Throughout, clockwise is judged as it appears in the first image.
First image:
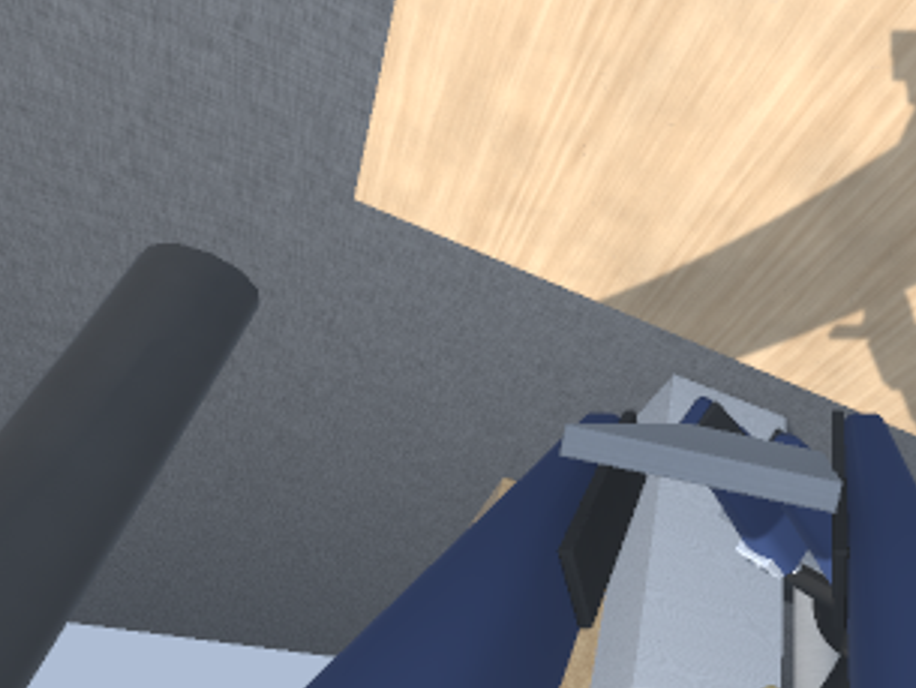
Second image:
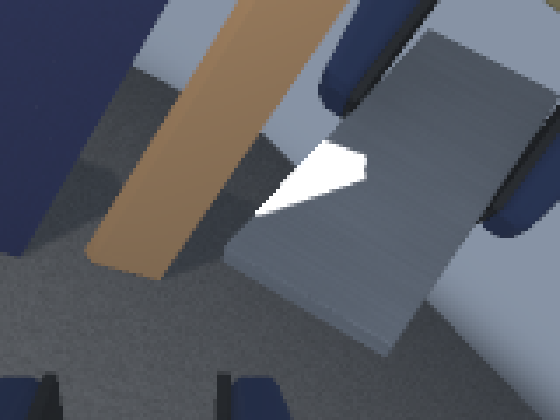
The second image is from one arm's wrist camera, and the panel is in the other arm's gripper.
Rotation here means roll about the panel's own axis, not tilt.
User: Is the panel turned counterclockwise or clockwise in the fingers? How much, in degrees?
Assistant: Clockwise, 12°
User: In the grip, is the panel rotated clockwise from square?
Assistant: Yes
